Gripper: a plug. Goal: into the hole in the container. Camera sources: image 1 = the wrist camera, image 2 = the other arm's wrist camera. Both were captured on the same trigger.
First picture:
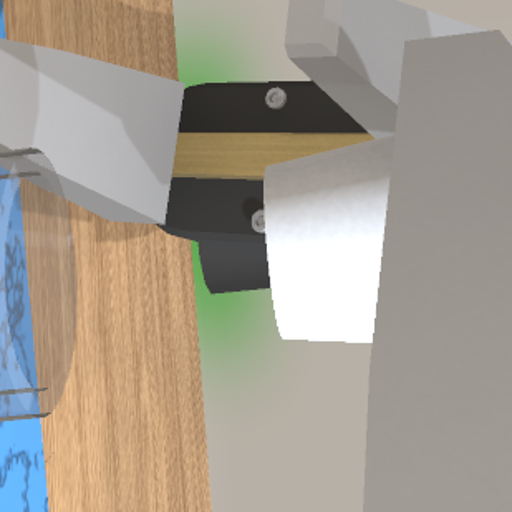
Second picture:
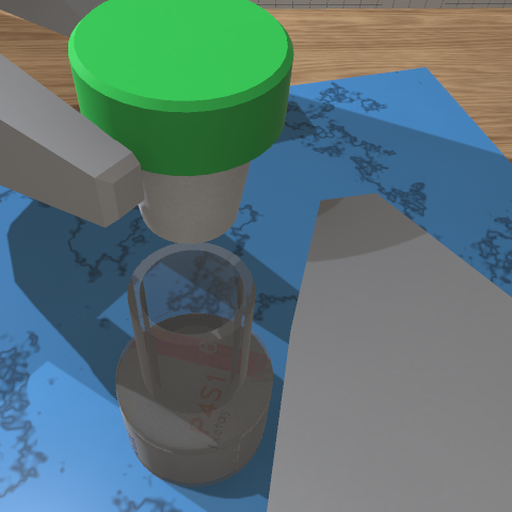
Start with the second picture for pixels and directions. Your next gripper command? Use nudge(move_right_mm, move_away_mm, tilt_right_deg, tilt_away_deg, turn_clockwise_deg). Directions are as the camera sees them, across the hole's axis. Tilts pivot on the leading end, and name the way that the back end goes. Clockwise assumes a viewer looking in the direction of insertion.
nudge(-0.2, -0.3, 0, 0, 0)
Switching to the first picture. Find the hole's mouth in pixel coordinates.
[40, 277]
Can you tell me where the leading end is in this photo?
[275, 250]
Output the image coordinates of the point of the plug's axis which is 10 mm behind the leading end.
[364, 241]
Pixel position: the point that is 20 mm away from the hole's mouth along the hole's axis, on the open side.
[214, 259]
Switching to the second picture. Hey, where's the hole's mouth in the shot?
[192, 289]
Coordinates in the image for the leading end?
[190, 207]
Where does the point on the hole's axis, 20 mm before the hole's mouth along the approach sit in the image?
[189, 232]
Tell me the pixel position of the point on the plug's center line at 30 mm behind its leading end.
[184, 69]
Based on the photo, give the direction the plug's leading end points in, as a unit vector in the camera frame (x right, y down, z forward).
[-0.07, 0.62, 0.78]
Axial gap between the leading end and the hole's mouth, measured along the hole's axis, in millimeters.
26.9 mm
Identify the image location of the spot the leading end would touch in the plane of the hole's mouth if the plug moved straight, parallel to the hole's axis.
[193, 288]
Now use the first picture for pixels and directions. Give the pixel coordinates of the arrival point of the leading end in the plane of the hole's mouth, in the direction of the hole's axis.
[40, 275]
